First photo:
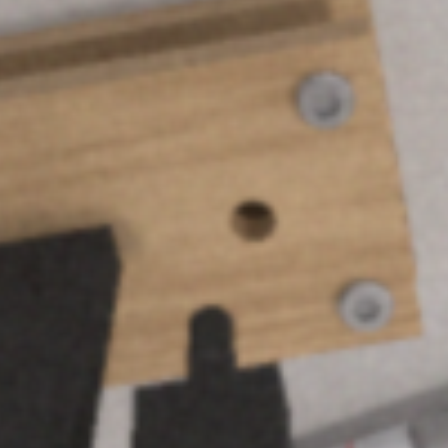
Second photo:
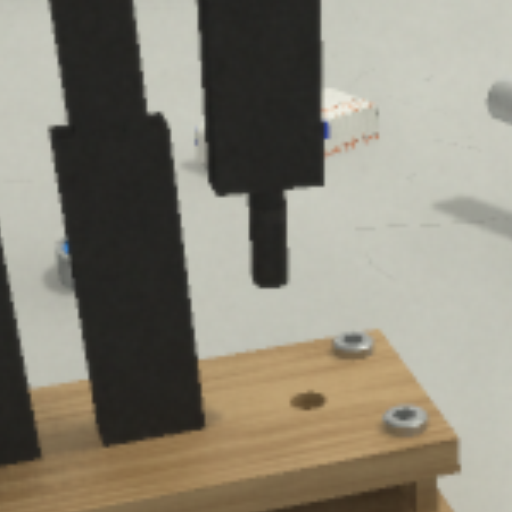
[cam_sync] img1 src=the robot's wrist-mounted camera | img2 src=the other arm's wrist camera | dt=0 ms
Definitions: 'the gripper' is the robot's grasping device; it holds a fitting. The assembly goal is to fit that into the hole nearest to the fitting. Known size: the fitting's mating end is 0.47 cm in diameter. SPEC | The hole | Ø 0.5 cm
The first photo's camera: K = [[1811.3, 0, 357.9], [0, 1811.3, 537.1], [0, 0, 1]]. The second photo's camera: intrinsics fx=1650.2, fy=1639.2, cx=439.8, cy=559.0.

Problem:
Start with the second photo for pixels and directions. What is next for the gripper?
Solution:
Tilt the fitting's tail end 3° left, pivoting on its tip. Shift the fitting 3.6 mm right and 1.7 mm to the far side. Then guide it straight in.
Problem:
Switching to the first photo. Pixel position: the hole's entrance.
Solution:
(253, 221)
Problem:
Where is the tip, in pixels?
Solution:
(211, 324)
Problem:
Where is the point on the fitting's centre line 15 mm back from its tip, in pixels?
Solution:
(212, 408)
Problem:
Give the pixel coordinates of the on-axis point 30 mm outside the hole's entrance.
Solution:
(246, 373)
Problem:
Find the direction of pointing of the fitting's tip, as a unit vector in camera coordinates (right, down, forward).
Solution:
[-0.07, -0.60, 0.80]
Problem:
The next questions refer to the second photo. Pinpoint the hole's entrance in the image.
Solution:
(308, 400)
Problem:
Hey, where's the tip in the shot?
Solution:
(270, 281)
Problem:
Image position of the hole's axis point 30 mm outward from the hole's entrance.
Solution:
(291, 189)
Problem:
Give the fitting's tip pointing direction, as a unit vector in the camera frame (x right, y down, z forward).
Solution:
[-0.02, 0.83, 0.55]
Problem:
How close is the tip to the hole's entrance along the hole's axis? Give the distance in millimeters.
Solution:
18.5 mm
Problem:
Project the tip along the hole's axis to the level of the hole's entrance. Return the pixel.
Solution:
(281, 408)
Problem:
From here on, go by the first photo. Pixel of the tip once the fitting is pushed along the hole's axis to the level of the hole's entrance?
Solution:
(218, 235)
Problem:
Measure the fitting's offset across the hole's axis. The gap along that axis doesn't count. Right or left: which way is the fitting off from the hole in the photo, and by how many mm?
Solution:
Left, 3.5 mm
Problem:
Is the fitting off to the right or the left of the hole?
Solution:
It's off to the left.
